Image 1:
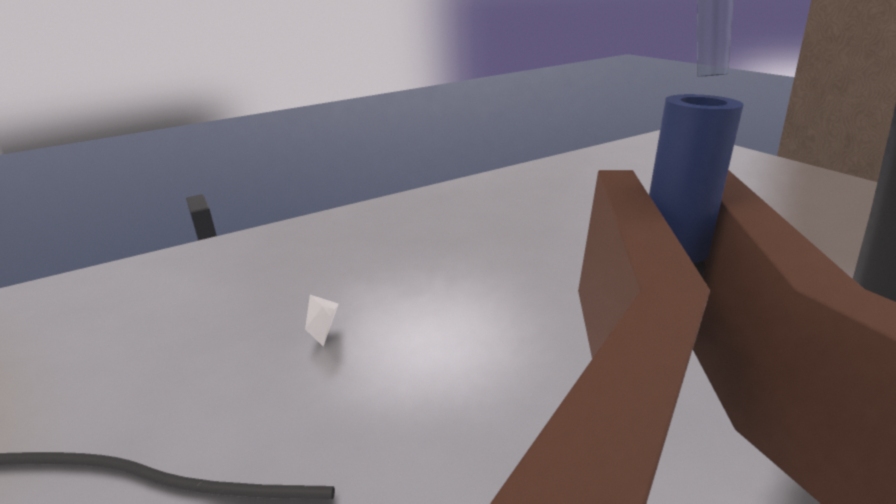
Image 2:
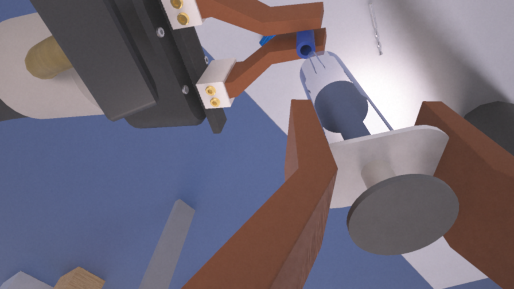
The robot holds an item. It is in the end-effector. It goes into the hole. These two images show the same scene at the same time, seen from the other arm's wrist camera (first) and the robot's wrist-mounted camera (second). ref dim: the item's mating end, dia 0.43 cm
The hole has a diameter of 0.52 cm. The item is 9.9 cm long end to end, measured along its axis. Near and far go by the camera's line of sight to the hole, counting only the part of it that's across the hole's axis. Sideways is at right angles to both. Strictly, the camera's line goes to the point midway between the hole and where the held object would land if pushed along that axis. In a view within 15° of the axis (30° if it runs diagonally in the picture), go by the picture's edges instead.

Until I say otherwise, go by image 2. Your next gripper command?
Tilt the item's rear end 8° to the left and 6° away from the viewer, pivoting on its leading end. Move the item 0.26 cm to the left and 0.13 cm toward the viewer. Then push it straight in.
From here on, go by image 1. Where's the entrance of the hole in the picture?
(703, 101)
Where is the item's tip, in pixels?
(712, 75)
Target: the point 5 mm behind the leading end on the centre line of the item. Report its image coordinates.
(714, 30)
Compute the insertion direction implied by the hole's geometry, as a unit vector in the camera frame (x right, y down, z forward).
[0.00, 0.90, 0.44]
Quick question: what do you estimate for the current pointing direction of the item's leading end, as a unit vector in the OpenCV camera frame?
[0.10, 0.95, 0.29]
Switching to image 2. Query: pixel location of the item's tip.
(311, 54)
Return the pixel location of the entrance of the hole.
(305, 50)
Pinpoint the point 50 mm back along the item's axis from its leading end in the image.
(339, 105)
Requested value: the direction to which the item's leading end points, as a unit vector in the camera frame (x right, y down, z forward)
[-0.03, -0.55, 0.84]
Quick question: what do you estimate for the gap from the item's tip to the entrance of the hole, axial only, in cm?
0.26 cm
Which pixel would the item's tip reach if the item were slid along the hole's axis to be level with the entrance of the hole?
(311, 52)
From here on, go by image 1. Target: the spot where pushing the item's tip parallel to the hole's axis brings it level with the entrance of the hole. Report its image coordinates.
(707, 97)
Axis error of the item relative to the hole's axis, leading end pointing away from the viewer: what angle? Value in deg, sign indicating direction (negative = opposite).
-6
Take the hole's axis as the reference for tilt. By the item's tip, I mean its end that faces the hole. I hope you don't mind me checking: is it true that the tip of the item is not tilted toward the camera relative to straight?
No
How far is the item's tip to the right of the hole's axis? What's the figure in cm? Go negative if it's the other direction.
0.04
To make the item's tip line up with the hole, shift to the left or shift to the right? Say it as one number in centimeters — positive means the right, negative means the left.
-0.04
